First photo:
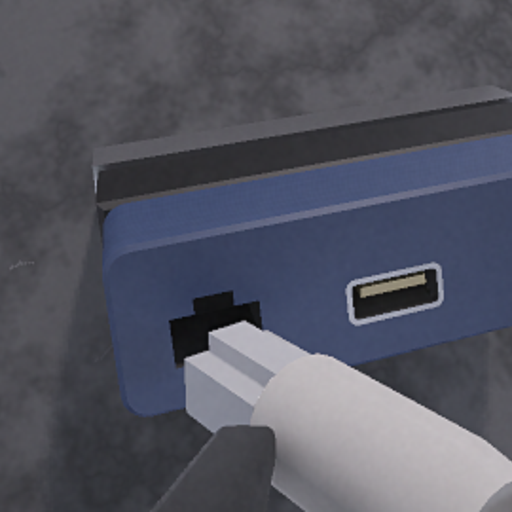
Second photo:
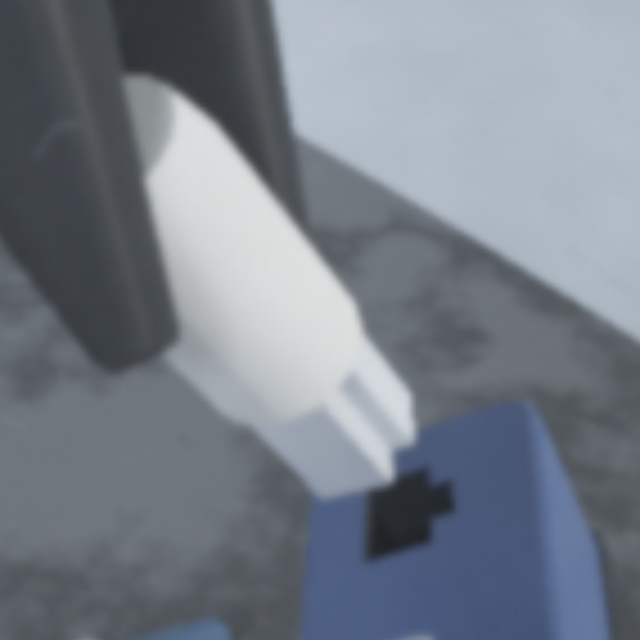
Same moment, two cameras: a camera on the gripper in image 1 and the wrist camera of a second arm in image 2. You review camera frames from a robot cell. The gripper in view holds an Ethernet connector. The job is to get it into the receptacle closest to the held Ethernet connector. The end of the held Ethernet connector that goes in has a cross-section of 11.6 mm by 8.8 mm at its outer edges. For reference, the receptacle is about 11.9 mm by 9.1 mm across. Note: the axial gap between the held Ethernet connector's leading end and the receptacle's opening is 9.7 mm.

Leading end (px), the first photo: (227, 369)
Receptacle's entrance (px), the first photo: (217, 334)
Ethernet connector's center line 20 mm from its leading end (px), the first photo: (327, 434)
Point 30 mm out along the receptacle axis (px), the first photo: (253, 464)
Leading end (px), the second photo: (355, 435)
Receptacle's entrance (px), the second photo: (397, 513)
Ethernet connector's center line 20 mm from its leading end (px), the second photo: (256, 322)
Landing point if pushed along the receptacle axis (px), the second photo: (396, 513)
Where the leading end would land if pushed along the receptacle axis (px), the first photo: (217, 334)
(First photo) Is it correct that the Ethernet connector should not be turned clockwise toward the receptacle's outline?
Yes
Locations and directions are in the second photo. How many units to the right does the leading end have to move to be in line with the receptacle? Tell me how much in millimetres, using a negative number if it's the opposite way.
0
